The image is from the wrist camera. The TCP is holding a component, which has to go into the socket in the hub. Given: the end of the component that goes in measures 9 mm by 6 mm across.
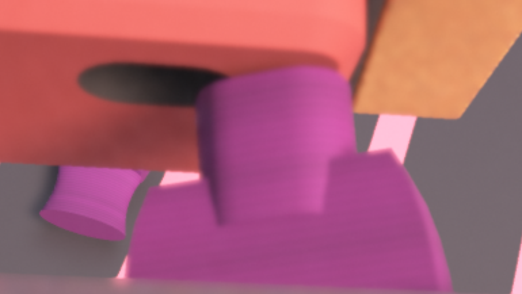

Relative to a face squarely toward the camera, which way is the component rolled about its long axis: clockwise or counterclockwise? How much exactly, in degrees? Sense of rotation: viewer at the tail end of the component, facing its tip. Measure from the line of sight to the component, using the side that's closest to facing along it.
counterclockwise, 15 deg
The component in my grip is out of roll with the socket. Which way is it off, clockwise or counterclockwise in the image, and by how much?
Counterclockwise, by 24°.
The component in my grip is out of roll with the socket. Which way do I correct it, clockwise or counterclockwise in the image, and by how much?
Clockwise, by 24°.
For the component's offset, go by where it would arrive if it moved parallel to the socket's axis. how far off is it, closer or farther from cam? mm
closer, 1.1 mm
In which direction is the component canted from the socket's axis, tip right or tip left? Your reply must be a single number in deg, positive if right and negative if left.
-5
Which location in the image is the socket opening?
[158, 85]
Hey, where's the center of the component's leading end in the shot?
[272, 90]
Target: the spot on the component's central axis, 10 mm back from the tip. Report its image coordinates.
[285, 260]
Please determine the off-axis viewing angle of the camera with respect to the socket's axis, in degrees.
67 deg
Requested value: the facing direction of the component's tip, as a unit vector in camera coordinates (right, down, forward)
[-0.08, -0.96, 0.27]
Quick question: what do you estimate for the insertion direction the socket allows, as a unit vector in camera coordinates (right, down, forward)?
[0.01, -0.96, 0.28]
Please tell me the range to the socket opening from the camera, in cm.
7.2 cm
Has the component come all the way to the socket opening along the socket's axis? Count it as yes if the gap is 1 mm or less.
yes
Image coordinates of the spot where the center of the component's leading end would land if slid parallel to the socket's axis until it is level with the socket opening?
[272, 82]
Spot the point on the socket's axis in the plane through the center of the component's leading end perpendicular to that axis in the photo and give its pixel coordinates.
[158, 93]
